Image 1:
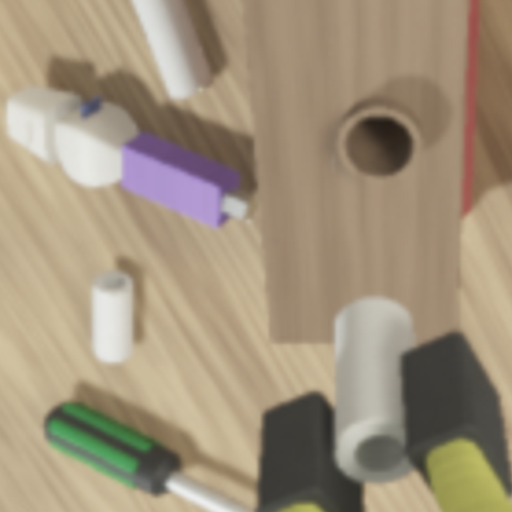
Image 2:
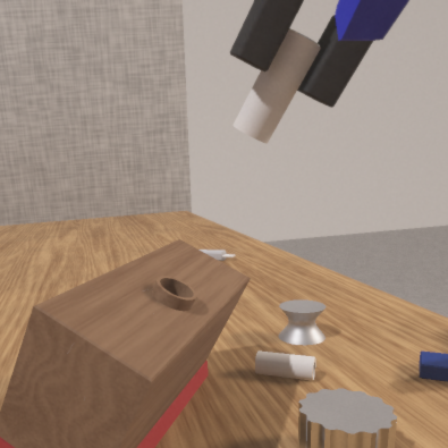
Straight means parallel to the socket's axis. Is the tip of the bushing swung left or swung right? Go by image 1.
It's swung left.

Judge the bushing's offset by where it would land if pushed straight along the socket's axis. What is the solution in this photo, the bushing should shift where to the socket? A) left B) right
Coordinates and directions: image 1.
A

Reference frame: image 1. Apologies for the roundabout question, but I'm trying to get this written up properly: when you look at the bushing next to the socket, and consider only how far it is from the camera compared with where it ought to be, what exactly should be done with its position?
Move it closer to the camera
